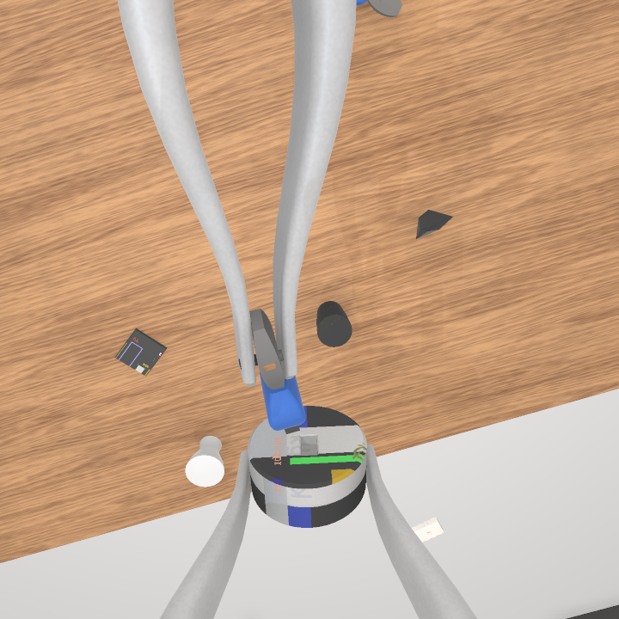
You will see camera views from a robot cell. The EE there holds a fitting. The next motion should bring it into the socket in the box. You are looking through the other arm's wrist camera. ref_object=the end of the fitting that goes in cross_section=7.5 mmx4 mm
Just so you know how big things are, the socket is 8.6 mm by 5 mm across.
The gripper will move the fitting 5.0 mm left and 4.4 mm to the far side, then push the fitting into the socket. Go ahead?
No. That move goes the wrong way. Swing the fitting's tail end 8.4 deg right and 17.3 deg to the far side, pivoting on its leading end. Twist it 8.9 deg clockwise, as seen from its tail end. Shift the fitting 5.0 mm right and 4.4 mm to the far side. Then push it straight in.
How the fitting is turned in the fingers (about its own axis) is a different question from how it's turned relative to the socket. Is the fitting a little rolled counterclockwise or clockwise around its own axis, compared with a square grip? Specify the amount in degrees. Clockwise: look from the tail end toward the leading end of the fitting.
clockwise, 4.1 deg
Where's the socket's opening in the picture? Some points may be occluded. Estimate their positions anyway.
x=309, y=444
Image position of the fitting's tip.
x=290, y=421
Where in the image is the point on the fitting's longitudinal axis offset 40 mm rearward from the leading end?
x=258, y=324
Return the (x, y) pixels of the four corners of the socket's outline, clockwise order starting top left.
x=300, y=435, x=316, y=434, x=318, y=454, x=301, y=454
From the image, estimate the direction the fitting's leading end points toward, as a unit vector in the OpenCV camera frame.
[0.15, 0.72, 0.68]
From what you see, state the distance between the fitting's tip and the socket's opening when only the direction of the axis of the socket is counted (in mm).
12.5 mm
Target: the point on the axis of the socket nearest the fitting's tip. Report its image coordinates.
x=307, y=411
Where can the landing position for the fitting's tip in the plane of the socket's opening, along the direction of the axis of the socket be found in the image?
x=292, y=455
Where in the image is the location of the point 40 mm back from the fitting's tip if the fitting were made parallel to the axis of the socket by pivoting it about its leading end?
x=283, y=293
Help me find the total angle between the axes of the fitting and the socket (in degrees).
19.1 deg
